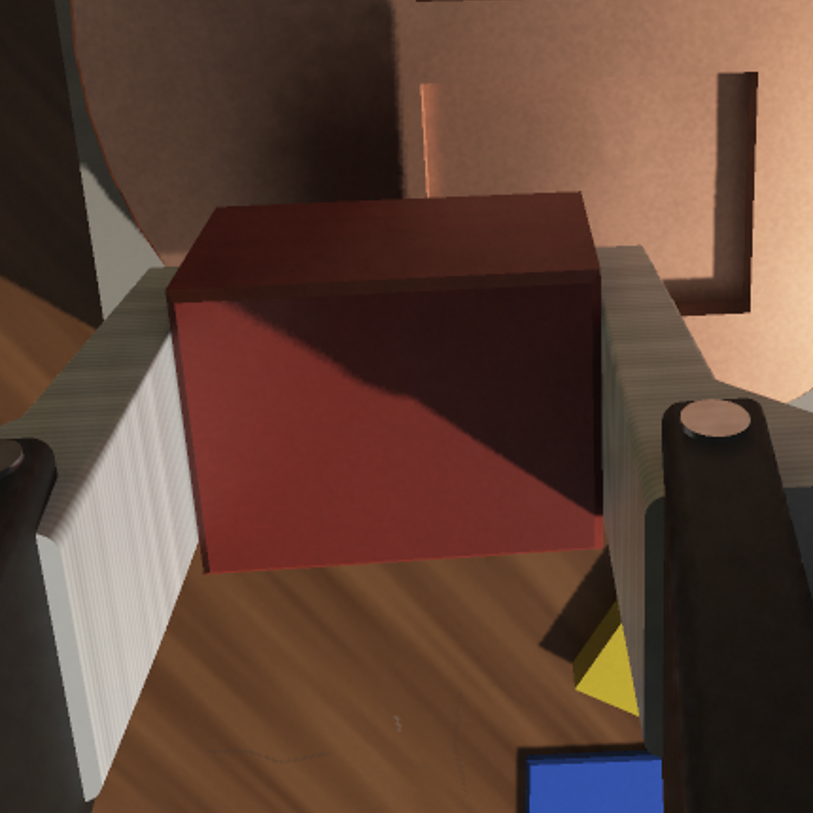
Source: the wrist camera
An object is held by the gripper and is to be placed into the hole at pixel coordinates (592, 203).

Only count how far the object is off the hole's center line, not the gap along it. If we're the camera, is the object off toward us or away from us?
away from us

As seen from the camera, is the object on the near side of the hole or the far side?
far

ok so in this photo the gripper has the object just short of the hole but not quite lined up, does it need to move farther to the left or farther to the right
farther to the right

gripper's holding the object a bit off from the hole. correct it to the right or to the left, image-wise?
to the right
